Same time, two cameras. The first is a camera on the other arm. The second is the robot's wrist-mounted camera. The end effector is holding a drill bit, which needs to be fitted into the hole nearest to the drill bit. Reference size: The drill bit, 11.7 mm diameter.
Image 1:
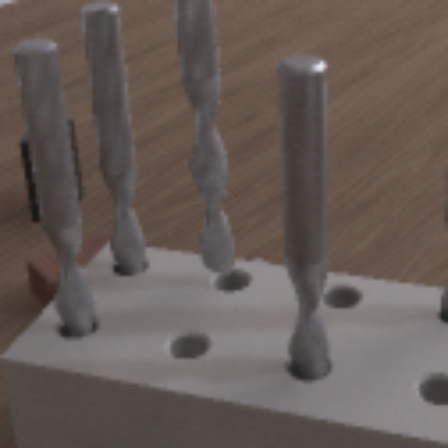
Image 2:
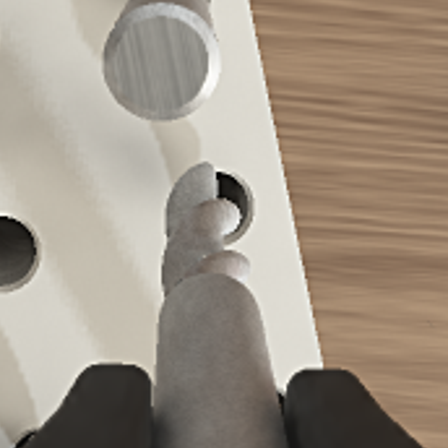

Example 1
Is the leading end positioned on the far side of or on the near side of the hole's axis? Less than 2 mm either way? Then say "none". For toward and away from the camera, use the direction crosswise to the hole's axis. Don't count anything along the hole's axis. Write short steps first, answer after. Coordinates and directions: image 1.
Image 1: leading end at [218, 268], hole at [231, 280]
Image 2: leading end at [201, 196], hole at [214, 207]
Let g be the gap along the axis, d the offset away from image 1's camera, and s the offset to the right in image 1
s ≈ -3.9 mm
In image 1 it looks 4.2 mm out along the axis: 0.85 g + 0.53 d = 4.2
In image 2 it looks -2.0 mm across the axis (right is positive): 0.88 d + 0.47 s = -2.0
Solving: g = 5.1 mm, d = -0.2 mm
Answer: none

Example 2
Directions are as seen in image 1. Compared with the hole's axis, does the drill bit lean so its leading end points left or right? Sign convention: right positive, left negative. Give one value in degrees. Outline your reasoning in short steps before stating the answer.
Leading end at [218, 268]
50 mm back along its center line: [205, 126]
If it were straight, that would be at [208, 126]
The difference has a component of 3.3 px left
At about 3.27 px/mm, that's 3.3 / 3.27 = 1.0 mm
Its tail end leans asin(1.0 / 50) = 1° that way, so its leading end points right
Answer: 1

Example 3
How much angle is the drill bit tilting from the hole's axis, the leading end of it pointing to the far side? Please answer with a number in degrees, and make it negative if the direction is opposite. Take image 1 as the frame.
-1

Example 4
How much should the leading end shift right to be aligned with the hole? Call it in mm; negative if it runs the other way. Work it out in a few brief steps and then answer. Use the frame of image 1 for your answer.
Leading end at [218, 268], hole at [231, 280]
Gap along the axis ≈ 5.0 mm
Pushed straight in, it lands at [219, 281]
Its miss has a component of 11.8 px left
Scale that way ≈ 3.01 px/mm
Offset = 11.8 / 3.01 = 3.9 mm
Answer: 3.9
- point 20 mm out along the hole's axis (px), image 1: [227, 226]
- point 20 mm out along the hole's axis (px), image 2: [217, 239]
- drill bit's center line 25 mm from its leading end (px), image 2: [203, 232]
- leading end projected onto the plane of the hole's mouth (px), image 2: [200, 189]

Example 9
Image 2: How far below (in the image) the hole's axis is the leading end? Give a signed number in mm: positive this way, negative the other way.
-3.1

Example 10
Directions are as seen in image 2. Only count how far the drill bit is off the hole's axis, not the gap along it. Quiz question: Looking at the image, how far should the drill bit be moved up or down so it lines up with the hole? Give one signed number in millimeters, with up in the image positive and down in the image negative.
-3.1 mm
